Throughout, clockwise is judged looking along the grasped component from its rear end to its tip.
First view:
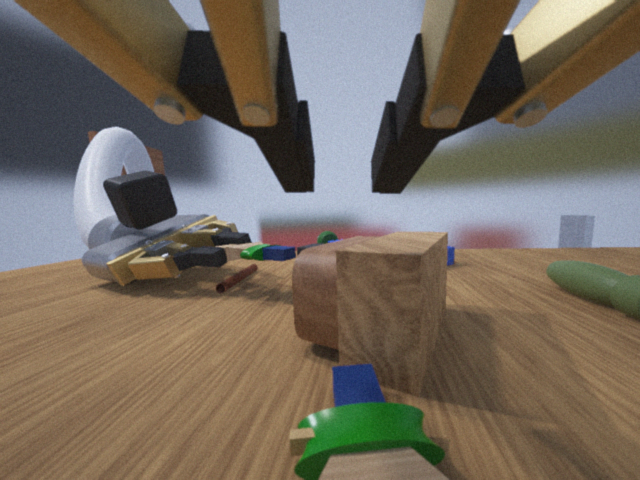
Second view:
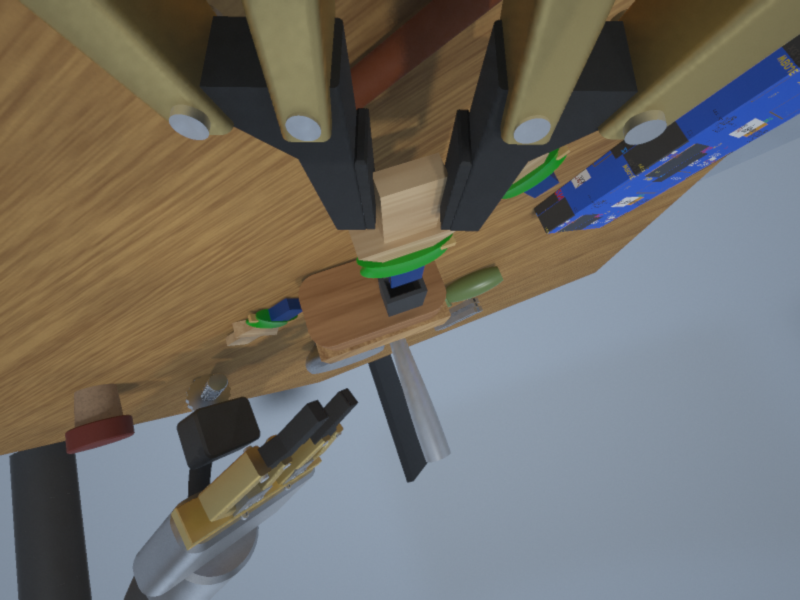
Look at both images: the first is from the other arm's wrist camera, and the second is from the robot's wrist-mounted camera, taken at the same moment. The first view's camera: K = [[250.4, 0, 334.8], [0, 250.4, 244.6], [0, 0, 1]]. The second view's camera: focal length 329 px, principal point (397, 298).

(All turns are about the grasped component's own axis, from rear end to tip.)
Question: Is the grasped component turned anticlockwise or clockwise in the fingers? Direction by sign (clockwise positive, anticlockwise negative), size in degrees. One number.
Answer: -20
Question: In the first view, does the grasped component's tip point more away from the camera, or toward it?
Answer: toward
